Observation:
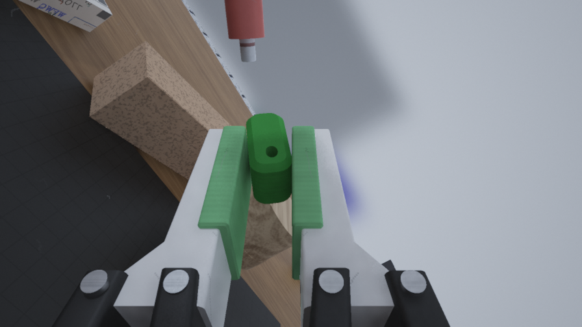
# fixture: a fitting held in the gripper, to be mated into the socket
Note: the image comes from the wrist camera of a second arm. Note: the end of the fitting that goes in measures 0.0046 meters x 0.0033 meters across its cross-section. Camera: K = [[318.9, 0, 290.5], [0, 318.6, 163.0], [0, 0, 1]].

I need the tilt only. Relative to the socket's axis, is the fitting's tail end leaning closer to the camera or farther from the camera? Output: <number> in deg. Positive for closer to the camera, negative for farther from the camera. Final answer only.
-19.7
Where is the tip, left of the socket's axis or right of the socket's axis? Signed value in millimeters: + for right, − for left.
-4.1
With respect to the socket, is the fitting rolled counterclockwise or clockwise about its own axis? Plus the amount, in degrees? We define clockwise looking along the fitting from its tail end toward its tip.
0.0°
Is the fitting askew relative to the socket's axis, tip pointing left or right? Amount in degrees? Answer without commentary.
0.5° right
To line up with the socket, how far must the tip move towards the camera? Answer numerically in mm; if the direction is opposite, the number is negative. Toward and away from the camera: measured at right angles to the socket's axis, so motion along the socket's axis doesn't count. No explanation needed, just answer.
-0.3
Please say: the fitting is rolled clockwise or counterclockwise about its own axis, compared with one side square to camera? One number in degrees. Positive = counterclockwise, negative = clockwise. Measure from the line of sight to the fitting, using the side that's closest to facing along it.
1.0
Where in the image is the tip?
(248, 60)
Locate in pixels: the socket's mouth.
(271, 151)
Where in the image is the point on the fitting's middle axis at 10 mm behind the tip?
(244, 10)
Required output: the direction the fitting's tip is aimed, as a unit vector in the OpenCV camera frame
[0.03, 0.90, 0.44]
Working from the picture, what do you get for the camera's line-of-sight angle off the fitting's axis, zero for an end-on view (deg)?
82.0
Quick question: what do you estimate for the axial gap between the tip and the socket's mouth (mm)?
28.5
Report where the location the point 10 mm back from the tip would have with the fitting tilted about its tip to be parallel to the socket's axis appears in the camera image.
(244, 13)
